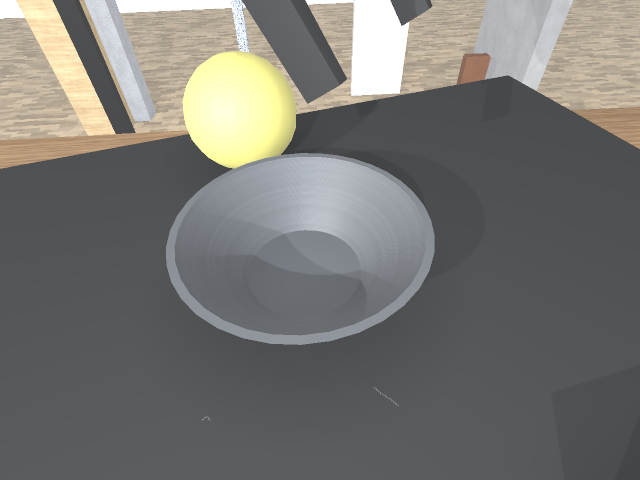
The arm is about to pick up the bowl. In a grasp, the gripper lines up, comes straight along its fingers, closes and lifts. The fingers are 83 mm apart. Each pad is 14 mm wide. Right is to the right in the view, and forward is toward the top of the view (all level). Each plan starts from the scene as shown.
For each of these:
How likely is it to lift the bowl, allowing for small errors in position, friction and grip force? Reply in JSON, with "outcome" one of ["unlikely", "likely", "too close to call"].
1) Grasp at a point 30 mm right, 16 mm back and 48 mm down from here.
{"outcome": "unlikely"}
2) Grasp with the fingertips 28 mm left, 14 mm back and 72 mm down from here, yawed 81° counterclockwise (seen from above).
{"outcome": "unlikely"}
